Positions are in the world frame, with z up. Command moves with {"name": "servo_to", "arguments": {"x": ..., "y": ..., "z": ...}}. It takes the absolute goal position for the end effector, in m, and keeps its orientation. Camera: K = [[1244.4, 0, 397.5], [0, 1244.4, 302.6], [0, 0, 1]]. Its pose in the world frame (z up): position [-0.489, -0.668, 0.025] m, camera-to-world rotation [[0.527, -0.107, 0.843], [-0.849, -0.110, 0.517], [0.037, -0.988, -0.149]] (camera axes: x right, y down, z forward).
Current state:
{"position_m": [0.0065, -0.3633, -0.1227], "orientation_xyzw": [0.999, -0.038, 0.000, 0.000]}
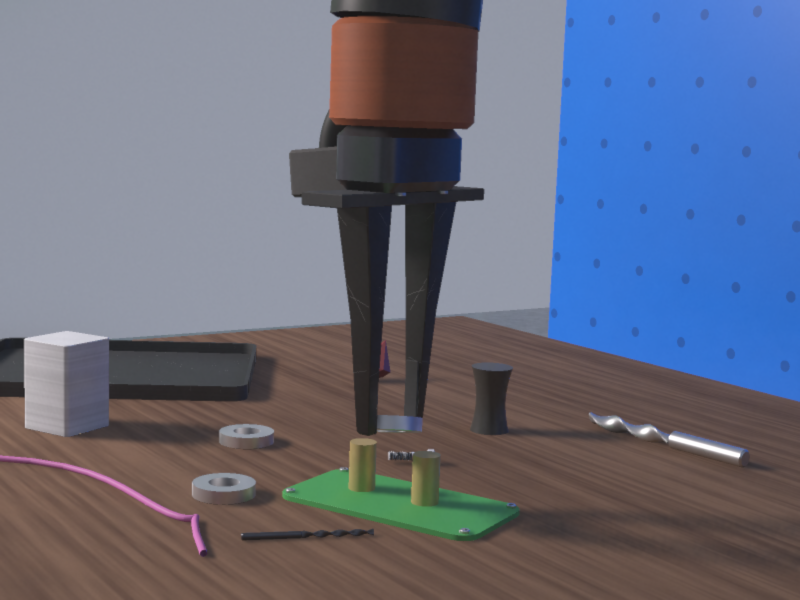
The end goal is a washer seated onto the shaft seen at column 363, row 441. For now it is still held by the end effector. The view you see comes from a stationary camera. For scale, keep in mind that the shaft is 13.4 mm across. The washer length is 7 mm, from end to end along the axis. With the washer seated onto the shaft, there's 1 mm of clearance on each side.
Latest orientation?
[0.999, -0.038, 0.000, 0.000]
